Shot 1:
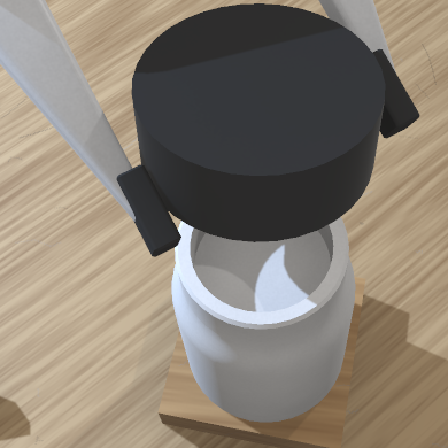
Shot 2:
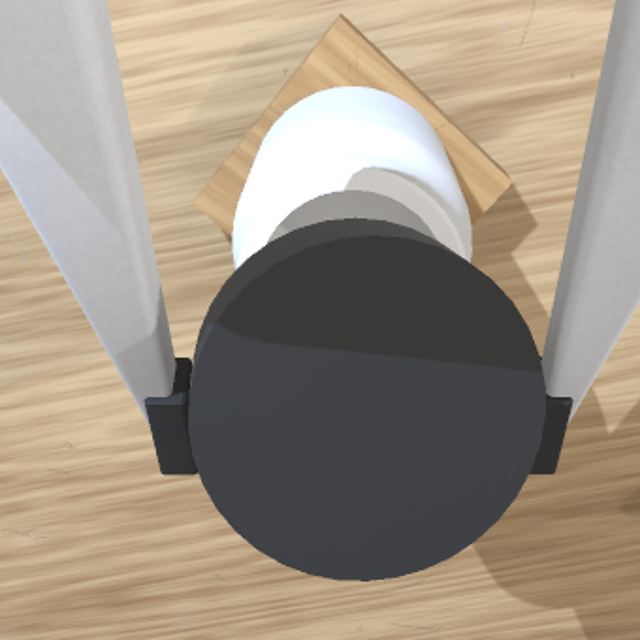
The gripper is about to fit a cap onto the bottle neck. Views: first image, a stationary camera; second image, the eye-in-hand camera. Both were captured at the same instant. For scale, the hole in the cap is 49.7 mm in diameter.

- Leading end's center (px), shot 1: x=257, y=149
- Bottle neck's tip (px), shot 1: x=261, y=244
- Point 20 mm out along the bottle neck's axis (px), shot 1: x=260, y=210
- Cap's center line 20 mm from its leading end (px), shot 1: x=258, y=85
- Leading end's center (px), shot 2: x=353, y=381
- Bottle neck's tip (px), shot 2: x=352, y=286
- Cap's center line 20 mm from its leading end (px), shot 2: x=369, y=417
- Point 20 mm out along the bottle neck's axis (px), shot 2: x=352, y=319
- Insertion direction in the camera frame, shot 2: [0.00, -0.50, 0.86]
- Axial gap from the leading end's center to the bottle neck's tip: 49.5 mm
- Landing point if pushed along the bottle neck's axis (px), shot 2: x=352, y=286
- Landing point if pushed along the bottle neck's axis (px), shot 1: x=261, y=244

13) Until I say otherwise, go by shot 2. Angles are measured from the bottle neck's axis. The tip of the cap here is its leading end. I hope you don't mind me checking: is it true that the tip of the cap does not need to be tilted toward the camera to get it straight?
No

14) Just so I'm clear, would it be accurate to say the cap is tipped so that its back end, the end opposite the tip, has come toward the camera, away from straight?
Yes

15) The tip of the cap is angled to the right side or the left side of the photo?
It is angled to the left side.

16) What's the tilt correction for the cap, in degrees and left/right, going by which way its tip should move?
7° right
